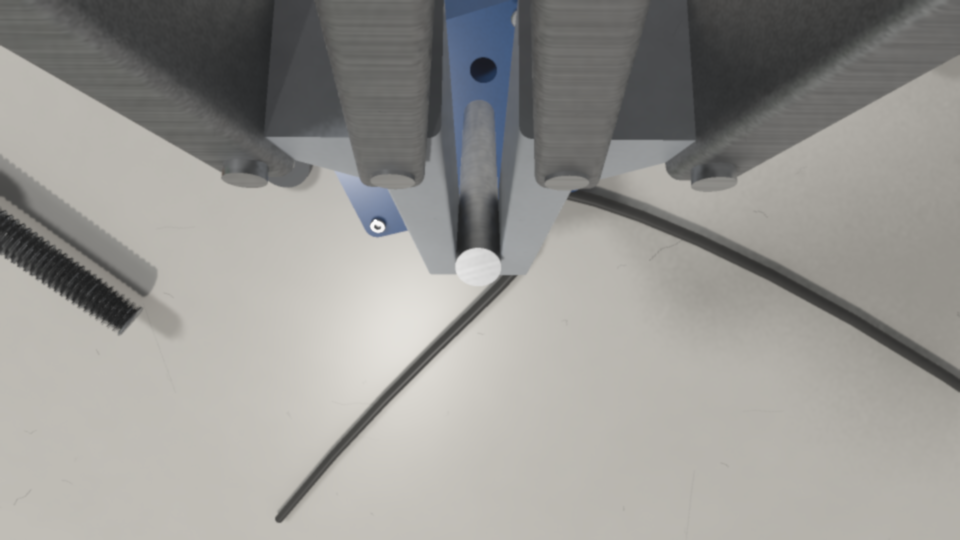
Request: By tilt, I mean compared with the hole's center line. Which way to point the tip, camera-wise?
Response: Toward the camera.
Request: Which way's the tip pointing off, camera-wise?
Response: Away from the camera.
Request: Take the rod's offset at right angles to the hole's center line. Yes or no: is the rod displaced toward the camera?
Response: Yes
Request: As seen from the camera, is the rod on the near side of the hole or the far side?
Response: near
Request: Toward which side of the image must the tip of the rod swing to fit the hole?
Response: Right
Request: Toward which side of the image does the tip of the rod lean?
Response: Left
